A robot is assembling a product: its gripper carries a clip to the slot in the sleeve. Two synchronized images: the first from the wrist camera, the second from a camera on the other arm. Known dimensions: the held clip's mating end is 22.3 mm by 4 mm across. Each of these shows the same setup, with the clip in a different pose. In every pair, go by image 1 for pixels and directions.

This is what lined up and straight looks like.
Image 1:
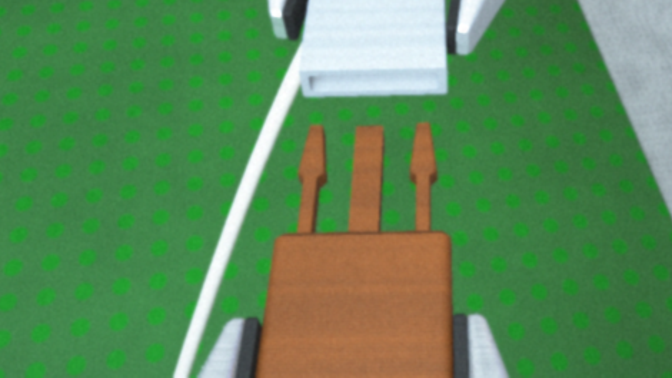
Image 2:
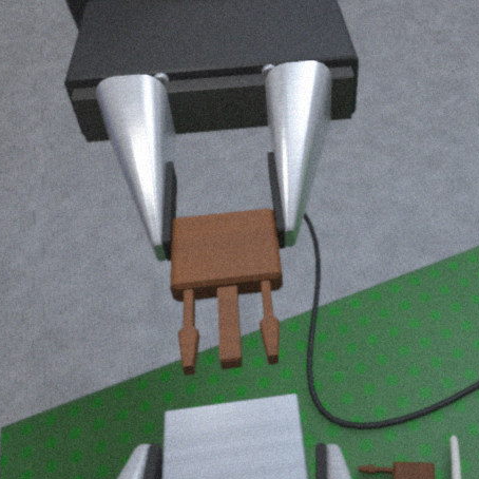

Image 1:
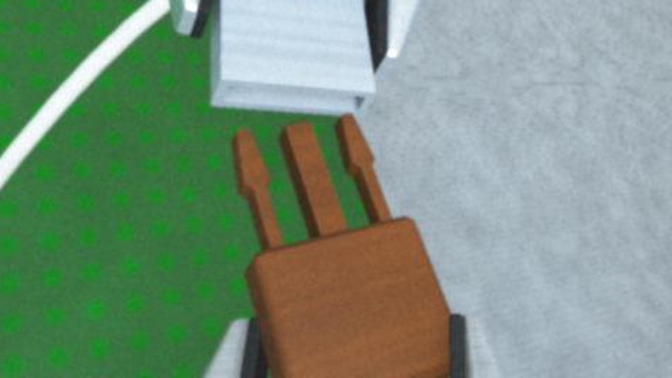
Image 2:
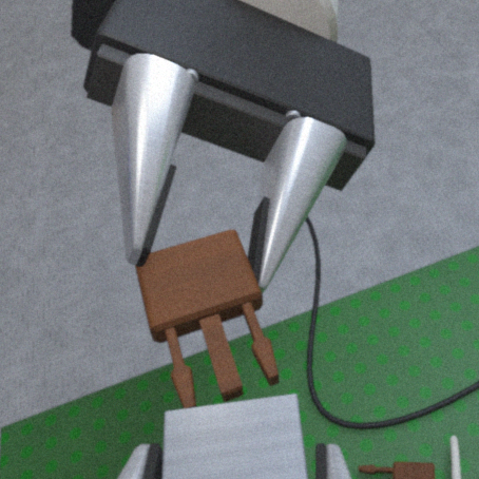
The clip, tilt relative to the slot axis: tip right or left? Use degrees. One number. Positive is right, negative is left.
-13

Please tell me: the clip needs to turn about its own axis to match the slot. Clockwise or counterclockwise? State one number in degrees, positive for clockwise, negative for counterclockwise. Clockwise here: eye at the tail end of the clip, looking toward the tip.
0
